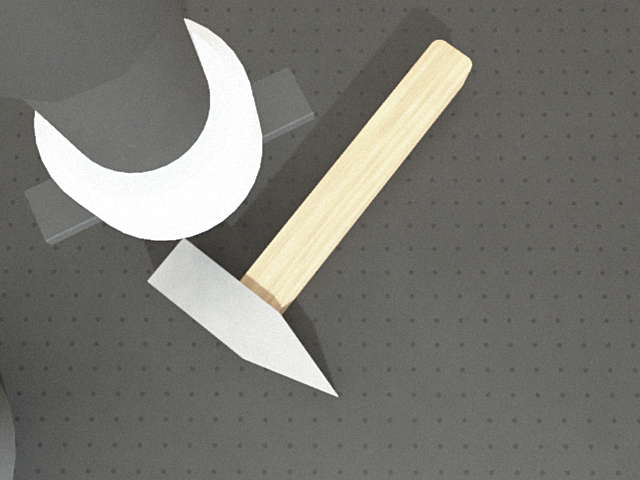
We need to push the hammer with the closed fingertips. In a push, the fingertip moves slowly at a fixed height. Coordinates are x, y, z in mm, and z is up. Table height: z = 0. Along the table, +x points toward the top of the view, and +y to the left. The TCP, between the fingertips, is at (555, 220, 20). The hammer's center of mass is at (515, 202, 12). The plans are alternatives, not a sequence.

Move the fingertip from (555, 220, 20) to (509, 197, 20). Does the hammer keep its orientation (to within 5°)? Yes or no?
Yes

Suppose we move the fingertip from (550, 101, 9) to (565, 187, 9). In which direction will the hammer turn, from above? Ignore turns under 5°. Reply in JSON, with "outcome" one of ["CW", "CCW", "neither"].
{"outcome": "CCW"}

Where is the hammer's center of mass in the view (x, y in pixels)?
(249, 301)

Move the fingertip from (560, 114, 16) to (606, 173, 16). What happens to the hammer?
It slides, and turns counterclockwise by about 30° (seen from above).

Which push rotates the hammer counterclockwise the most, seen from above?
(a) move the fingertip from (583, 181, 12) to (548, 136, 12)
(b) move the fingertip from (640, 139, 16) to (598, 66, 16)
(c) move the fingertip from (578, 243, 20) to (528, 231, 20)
(c)

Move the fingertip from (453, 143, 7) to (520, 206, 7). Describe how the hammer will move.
It slides along with almost no turn.

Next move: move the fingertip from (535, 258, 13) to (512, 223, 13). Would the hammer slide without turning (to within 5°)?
No.

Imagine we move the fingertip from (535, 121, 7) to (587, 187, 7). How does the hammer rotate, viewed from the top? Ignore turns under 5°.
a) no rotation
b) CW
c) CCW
c
